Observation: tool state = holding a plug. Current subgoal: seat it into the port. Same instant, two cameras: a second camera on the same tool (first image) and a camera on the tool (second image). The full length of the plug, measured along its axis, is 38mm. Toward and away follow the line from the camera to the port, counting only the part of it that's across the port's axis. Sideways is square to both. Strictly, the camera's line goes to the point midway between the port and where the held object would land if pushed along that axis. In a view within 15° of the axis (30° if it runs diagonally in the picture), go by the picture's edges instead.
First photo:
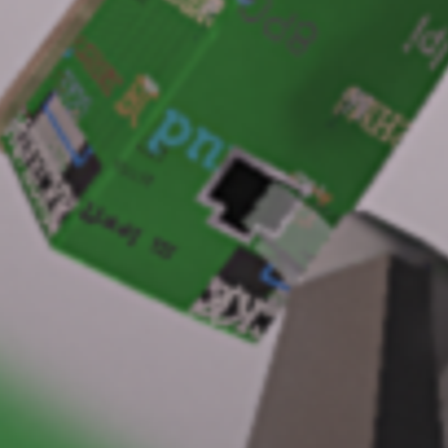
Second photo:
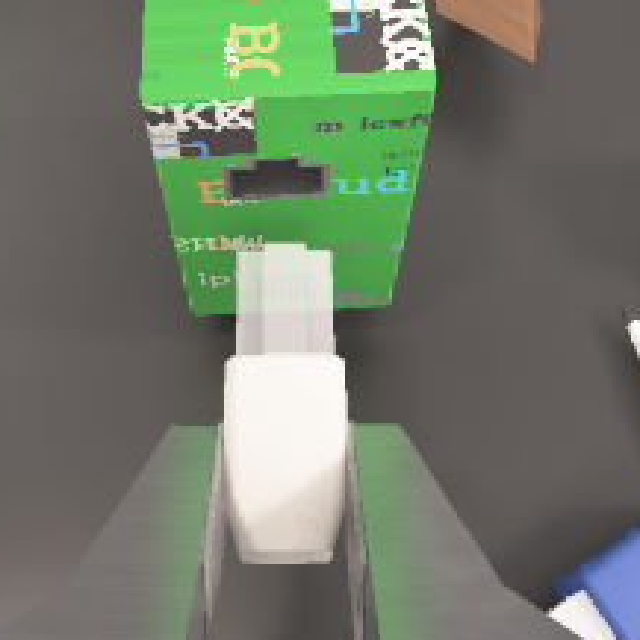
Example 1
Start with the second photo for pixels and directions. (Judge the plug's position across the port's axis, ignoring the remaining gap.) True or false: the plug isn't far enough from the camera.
False
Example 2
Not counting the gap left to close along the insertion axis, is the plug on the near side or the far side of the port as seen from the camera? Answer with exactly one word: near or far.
far
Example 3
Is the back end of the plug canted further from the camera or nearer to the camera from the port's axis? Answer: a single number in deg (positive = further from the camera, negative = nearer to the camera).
0
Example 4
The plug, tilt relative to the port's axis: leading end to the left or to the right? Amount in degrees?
Right, 2°
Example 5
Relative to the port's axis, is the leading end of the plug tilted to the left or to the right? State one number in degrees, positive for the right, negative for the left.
2
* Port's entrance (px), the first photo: [255, 195]
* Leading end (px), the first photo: [294, 218]
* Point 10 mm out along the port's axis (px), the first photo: [288, 225]
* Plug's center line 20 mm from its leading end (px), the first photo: [383, 293]
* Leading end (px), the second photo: [285, 260]
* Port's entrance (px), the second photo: [276, 181]
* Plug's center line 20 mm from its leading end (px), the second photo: [285, 411]
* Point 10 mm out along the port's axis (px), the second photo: [280, 250]
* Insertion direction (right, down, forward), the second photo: [-0.04, -0.85, 0.53]
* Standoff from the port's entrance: 10.9 mm
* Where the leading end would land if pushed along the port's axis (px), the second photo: [281, 186]
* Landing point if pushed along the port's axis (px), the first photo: [257, 185]
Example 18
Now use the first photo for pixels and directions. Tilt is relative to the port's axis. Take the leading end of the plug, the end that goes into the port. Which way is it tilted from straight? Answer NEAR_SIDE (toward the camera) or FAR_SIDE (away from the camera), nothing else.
NEAR_SIDE
